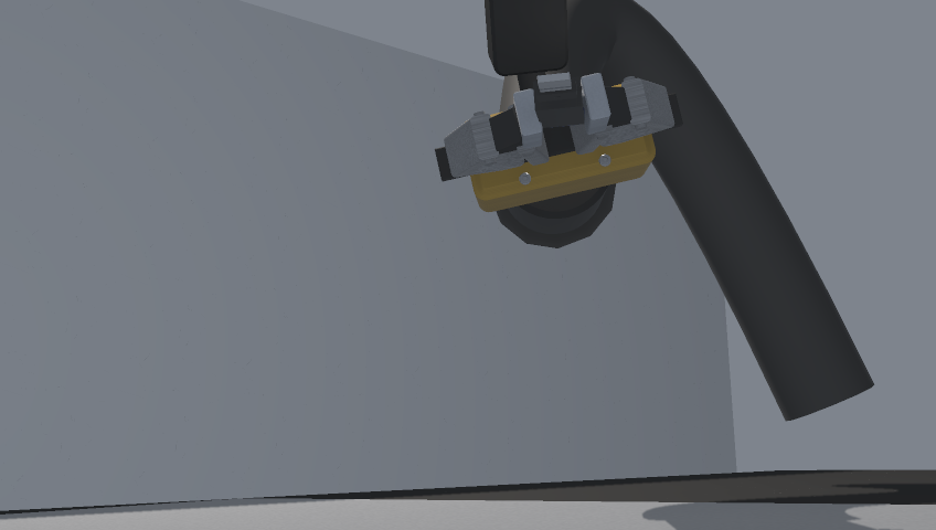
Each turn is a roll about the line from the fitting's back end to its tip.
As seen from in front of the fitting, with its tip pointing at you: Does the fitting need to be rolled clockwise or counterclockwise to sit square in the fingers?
counterclockwise
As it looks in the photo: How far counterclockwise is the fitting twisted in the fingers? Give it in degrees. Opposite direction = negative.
-8.5
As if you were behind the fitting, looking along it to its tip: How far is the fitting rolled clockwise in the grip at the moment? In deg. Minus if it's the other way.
-8.5
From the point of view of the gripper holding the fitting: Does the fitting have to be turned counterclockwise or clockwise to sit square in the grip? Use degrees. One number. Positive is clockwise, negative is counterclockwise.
+8.5
